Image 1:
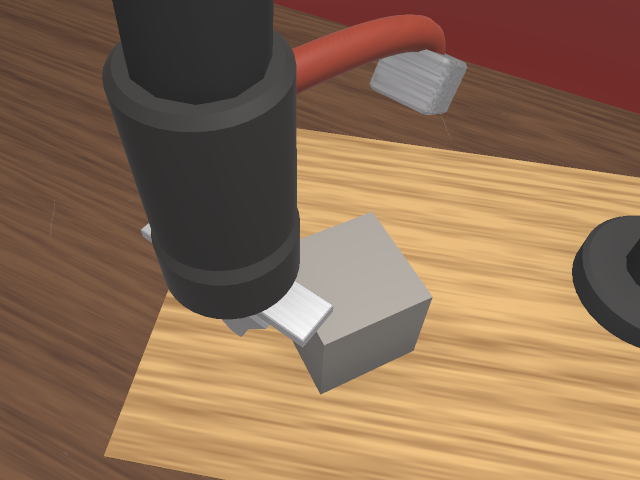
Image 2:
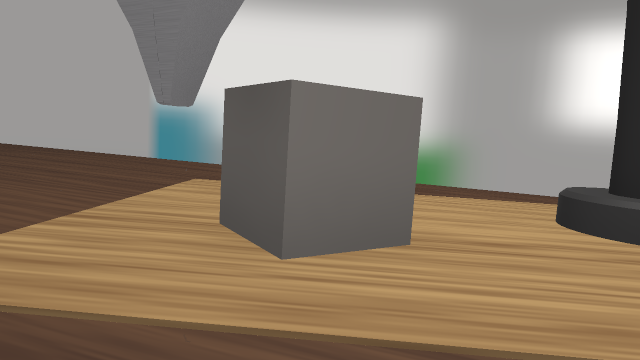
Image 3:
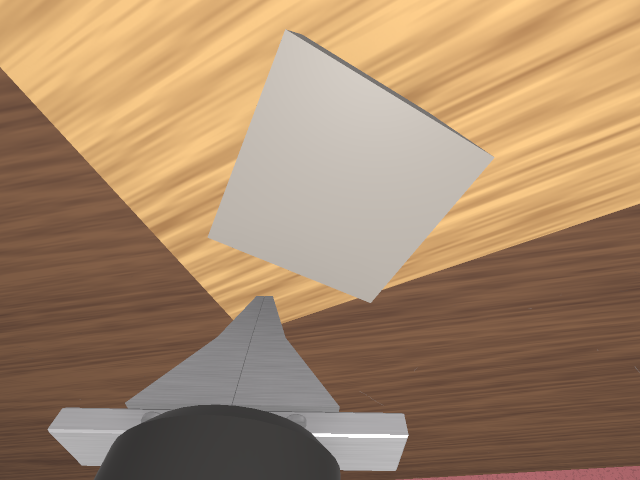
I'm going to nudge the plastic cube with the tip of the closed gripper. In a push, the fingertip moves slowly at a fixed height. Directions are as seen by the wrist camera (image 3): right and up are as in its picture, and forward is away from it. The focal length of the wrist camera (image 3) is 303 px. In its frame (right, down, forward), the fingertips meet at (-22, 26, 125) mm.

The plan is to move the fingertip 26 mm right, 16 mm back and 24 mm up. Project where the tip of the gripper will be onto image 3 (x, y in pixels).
(330, 245)

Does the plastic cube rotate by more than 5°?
Yes

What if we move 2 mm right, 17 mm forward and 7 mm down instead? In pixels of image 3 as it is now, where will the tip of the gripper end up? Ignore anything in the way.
(275, 311)

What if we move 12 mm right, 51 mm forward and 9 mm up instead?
(301, 269)

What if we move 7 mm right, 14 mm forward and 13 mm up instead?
(286, 268)

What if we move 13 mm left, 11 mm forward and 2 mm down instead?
(241, 304)
